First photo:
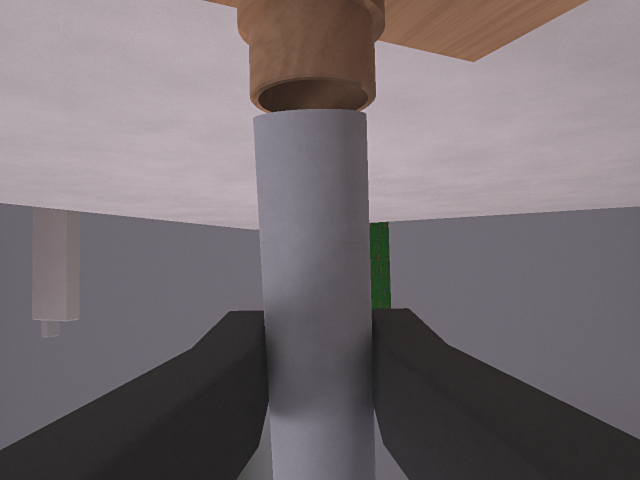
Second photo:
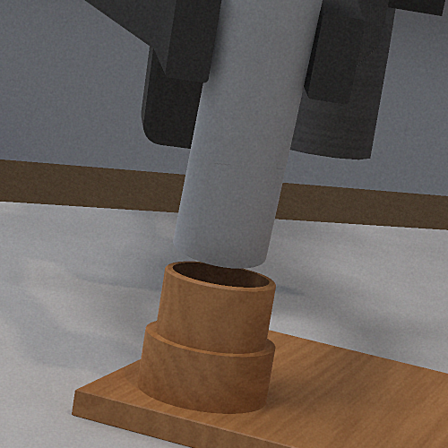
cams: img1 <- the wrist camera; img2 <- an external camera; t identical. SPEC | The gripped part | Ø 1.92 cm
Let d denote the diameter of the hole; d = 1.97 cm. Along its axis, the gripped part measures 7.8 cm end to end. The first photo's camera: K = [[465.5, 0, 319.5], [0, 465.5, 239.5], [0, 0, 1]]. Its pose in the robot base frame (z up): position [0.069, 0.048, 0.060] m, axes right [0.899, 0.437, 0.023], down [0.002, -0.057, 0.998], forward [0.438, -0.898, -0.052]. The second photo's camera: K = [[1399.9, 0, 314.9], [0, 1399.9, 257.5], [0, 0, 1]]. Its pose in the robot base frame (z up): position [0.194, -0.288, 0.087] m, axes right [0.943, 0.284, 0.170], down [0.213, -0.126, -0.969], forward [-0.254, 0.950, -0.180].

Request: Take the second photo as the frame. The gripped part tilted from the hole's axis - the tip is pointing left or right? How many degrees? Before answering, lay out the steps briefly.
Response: Tip at [219, 248]
30 mm back along its center line: [248, 108]
If it were straight, that would be at [243, 103]
The difference has a component of 5.8 px right
At about 5.07 px/mm, that's 5.8 / 5.07 = 1.1 mm
Its back end leans asin(1.1 / 30) = 2° that way, so its tip points left
Final answer: Left, 2°
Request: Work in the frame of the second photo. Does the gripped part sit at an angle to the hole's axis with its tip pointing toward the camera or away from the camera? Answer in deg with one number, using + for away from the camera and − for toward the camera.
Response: +10
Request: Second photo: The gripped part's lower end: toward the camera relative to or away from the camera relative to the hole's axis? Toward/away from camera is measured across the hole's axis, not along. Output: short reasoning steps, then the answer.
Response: The second photo: tip at [219, 248], hole at [221, 274]
The first photo: tip at [309, 117], hole at [313, 101]
Let g be the gap along the axis, d the offset away from the second photo's camera, and s the offset to the right in the second photo
s ≈ -1.1 mm
In the second photo it looks 5.1 mm out along the axis: 0.98 g + 0.2 d = 5.1
In the first photo it looks 2.7 mm out along the axis: 0.94 g - 0.33 d + 0.04 s = 2.7
Solving: g = 4.4 mm, d = 4.1 mm
Final answer: Away
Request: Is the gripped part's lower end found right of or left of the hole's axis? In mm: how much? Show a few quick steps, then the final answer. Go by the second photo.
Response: Tip at [219, 248], hole at [221, 274]
Gap along the axis ≈ 4.4 mm
Pushed straight in, it lands at [216, 269]
Its miss has a component of 5.5 px left
Scale that way ≈ 4.95 px/mm
Offset = 5.5 / 4.95 = 1.1 mm
Final answer: Left, 1.1 mm
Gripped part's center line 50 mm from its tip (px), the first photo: [321, 395]
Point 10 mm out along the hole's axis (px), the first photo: [314, 156]
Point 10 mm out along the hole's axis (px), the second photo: [229, 226]
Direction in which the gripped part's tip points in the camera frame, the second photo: [-0.21, 0.91, 0.35]
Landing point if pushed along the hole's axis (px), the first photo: [309, 92]
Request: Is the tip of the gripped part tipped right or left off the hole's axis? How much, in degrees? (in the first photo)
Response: Left, 1°
